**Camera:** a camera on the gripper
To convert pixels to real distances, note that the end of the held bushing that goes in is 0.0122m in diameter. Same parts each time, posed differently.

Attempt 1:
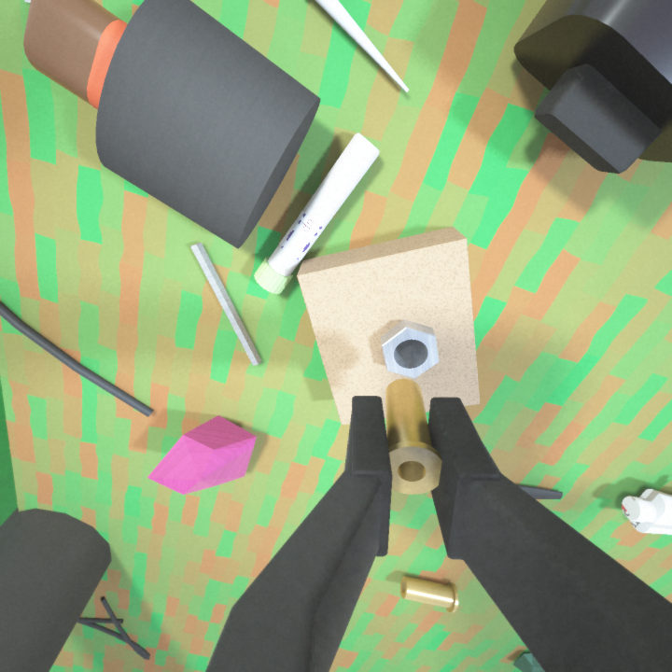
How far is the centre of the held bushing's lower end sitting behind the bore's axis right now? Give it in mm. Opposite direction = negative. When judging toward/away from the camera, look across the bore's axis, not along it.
+2.8
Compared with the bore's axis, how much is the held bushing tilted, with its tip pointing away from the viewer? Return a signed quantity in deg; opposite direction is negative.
+3
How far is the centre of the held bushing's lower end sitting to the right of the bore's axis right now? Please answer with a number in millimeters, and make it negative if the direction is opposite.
-5.7
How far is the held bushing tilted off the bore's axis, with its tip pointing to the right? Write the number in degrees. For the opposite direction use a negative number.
+3
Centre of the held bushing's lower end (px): (403, 393)

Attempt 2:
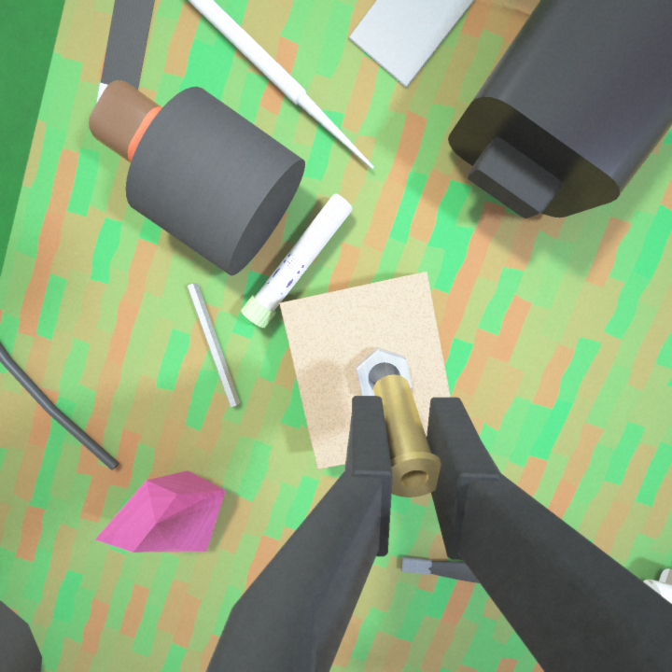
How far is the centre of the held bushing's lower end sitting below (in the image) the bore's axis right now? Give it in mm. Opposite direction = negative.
-1.7
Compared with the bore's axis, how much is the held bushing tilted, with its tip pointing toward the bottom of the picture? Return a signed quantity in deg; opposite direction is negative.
-27
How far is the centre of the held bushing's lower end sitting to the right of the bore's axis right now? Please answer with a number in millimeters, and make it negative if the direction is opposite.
+0.1
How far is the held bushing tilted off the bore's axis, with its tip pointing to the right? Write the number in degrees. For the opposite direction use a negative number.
-4
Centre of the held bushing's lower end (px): (391, 388)
